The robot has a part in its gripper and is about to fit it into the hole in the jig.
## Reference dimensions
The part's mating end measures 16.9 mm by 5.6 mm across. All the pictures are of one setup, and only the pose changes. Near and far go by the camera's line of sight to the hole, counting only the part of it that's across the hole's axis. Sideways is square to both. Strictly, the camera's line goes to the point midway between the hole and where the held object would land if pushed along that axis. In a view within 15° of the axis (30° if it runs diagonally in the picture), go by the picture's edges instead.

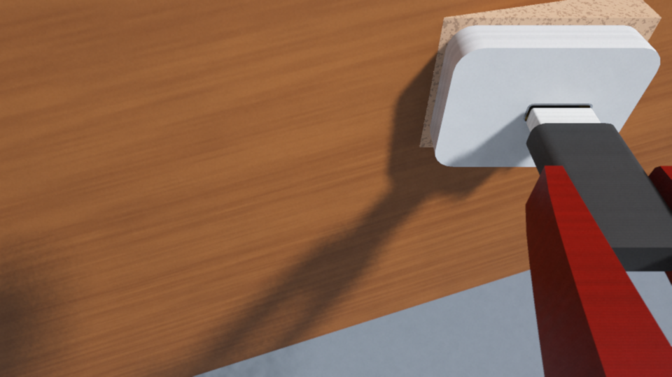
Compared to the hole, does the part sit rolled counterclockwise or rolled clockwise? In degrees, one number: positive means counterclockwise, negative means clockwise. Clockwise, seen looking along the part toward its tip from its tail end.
0

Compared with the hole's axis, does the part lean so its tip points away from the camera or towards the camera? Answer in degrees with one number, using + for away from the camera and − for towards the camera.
0

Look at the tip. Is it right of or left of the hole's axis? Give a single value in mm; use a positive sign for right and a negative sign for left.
0.0

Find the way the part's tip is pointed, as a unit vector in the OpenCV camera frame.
[0.00, -0.74, 0.67]

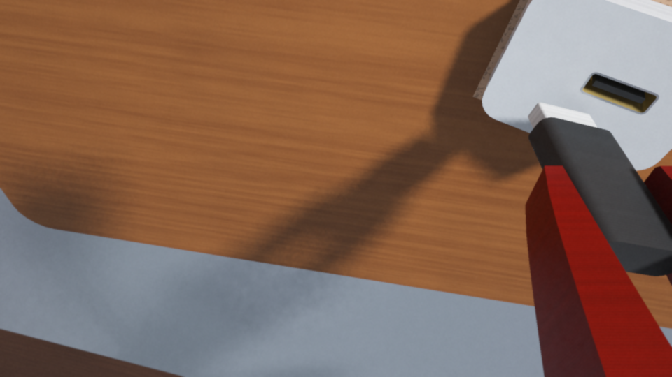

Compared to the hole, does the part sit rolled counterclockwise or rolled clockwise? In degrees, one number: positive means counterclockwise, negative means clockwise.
-5

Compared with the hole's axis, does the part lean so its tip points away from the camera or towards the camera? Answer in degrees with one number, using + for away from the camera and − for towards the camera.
-12

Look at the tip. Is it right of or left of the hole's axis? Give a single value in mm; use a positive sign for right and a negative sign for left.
-14.4

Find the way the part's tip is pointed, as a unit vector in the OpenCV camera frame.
[0.00, -0.74, 0.67]

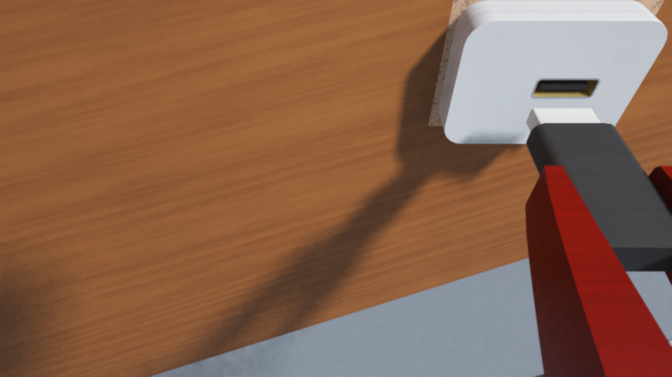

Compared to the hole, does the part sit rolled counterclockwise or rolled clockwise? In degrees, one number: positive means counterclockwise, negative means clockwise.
0

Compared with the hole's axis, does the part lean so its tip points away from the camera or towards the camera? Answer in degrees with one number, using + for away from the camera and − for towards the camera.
0

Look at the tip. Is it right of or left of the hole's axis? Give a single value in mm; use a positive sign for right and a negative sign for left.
-4.9

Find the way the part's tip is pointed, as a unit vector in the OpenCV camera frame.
[0.00, -0.74, 0.67]

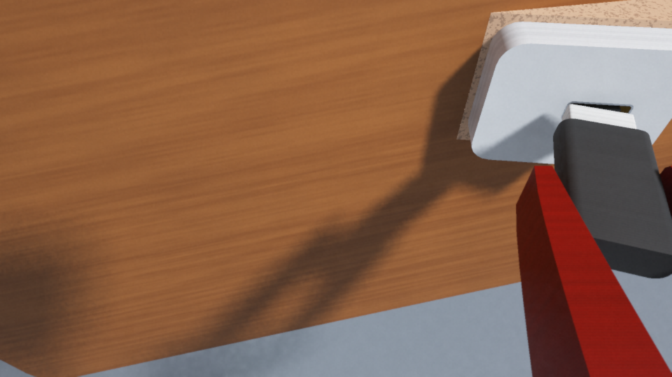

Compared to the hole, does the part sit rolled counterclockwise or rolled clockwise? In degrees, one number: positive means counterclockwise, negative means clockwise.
0

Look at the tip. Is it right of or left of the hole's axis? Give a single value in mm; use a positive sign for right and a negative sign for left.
-0.4

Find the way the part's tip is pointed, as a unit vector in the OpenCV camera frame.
[0.29, -0.72, 0.63]

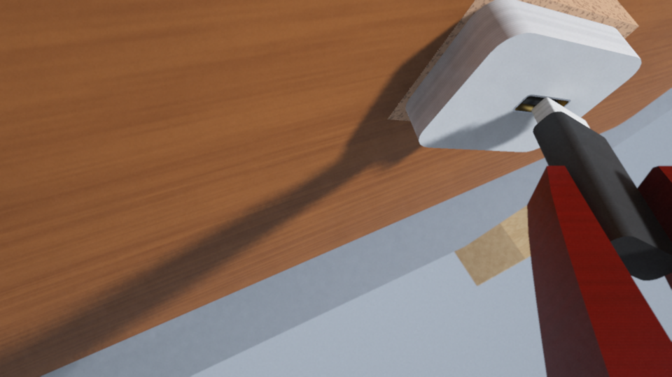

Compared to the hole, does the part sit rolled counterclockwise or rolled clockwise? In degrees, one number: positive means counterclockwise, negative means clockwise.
-9

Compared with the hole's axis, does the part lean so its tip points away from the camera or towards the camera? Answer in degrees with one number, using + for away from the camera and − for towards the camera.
20

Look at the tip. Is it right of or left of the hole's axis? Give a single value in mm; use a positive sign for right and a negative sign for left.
2.1

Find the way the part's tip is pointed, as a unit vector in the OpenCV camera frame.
[0.00, -0.74, 0.67]

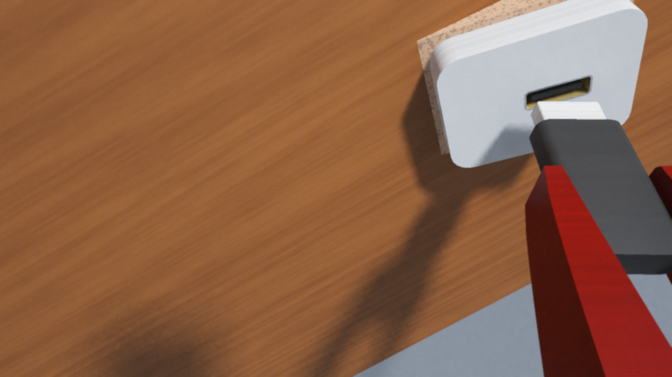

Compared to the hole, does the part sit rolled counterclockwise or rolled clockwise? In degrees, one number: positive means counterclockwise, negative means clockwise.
-19

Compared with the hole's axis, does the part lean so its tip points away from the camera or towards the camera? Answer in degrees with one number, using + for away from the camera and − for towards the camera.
-3

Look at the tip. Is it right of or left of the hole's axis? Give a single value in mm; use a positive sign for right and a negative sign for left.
-0.9

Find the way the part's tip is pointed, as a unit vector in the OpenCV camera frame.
[0.02, -0.80, 0.60]

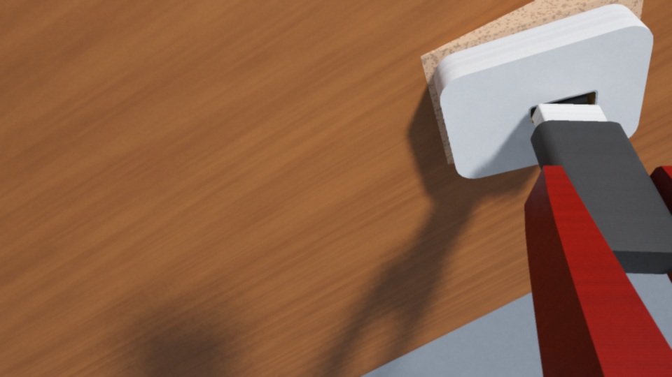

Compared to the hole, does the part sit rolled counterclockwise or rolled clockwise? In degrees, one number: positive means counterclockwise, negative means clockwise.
-20

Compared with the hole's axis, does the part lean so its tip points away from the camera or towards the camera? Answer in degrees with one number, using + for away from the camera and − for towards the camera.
-1

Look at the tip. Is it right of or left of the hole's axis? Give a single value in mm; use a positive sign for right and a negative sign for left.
0.0

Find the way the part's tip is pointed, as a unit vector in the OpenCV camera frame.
[0.04, -0.77, 0.63]

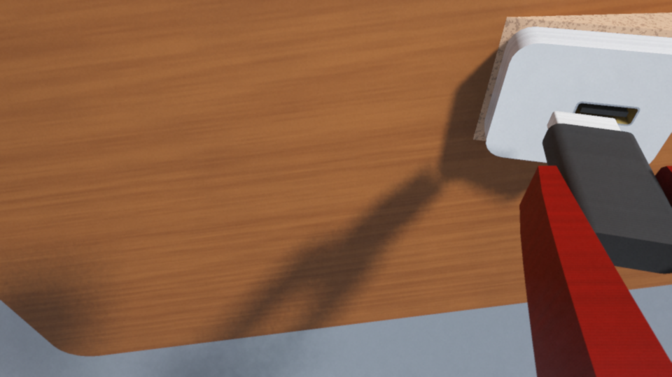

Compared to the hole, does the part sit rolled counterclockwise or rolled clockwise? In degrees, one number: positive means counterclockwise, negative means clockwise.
-2

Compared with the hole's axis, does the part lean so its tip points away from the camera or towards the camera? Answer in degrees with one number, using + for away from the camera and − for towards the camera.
0

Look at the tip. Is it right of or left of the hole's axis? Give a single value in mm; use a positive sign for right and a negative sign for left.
-6.6

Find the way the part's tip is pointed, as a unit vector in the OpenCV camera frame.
[0.19, -0.67, 0.72]
